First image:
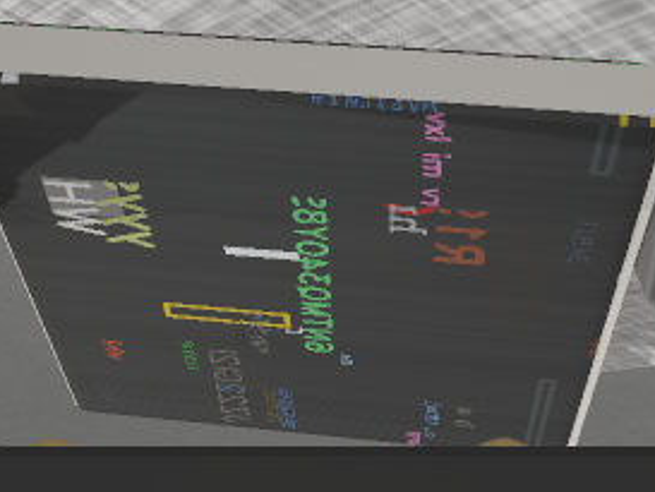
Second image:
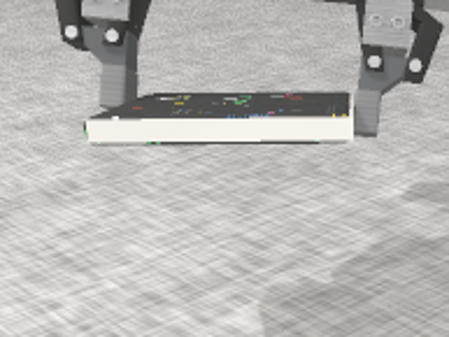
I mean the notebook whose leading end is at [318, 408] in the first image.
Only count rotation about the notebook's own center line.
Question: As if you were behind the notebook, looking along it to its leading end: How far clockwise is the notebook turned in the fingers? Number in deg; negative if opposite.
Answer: 6
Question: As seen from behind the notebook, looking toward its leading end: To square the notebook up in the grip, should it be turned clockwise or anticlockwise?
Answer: Anticlockwise
